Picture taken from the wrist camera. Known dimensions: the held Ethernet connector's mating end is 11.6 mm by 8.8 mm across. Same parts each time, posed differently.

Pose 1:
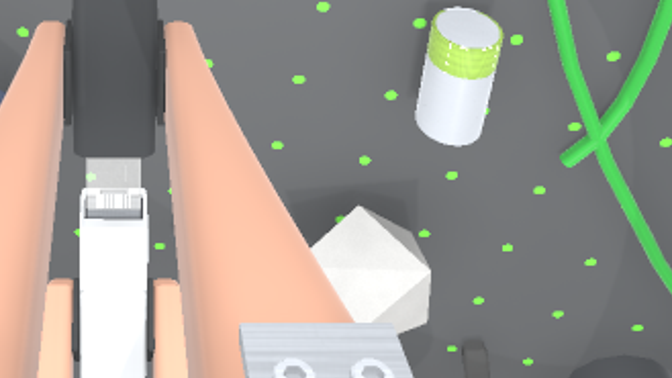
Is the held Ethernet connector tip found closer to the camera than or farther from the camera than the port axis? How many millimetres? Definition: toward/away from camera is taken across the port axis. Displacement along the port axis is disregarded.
0.0 mm

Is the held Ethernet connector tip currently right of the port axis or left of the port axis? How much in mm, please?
0.0 mm

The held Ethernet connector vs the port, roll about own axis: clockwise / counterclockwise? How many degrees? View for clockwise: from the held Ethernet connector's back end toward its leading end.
0°

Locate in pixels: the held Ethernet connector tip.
(113, 200)

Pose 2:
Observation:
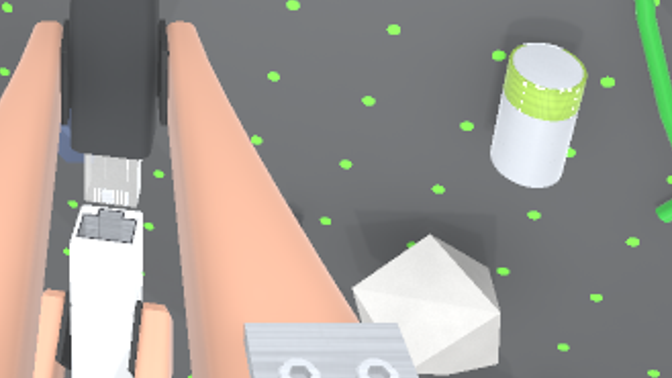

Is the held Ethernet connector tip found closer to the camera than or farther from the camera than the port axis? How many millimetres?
Closer, 0.9 mm

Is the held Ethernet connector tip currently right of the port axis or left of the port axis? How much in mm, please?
Right, 1.4 mm

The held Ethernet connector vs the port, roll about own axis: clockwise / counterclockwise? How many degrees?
0°

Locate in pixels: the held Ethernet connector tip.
(113, 194)

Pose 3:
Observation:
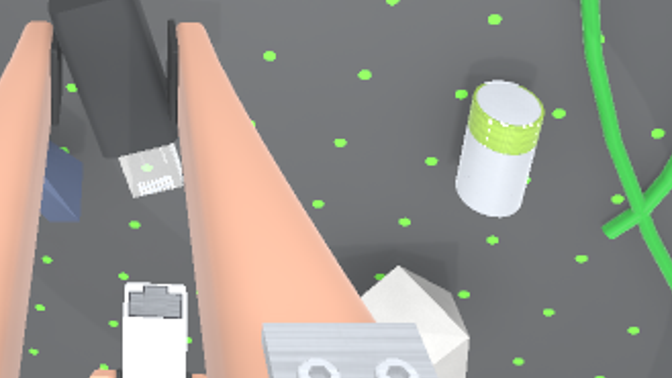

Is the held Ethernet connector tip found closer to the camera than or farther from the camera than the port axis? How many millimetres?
Farther, 0.1 mm

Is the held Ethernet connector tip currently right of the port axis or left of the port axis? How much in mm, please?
0.0 mm

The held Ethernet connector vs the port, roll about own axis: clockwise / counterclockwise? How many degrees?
Counterclockwise, 3°

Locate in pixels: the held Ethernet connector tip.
(157, 181)

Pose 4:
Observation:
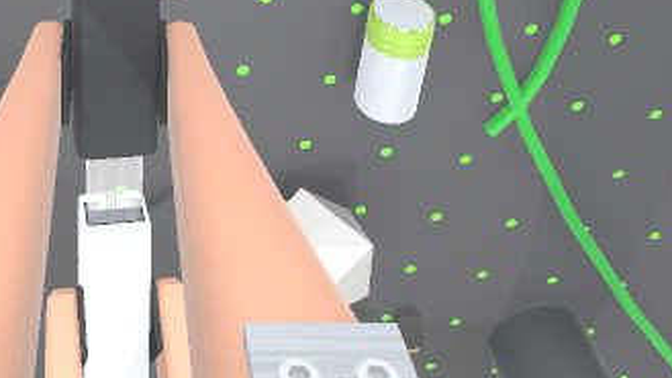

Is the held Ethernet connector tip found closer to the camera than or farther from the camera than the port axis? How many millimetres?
Farther, 0.1 mm

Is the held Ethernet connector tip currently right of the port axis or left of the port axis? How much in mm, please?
Left, 0.1 mm

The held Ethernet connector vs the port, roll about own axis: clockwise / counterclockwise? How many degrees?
0°

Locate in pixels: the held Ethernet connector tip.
(113, 200)

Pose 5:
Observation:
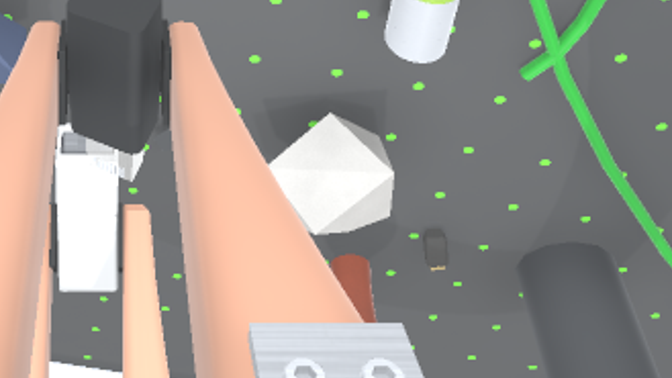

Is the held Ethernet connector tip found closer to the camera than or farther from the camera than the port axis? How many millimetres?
Closer, 8.2 mm

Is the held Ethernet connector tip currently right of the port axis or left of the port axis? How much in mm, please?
Right, 6.6 mm

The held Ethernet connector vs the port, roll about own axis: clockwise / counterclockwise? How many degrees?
Clockwise, 25°

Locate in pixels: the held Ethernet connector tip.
(115, 162)
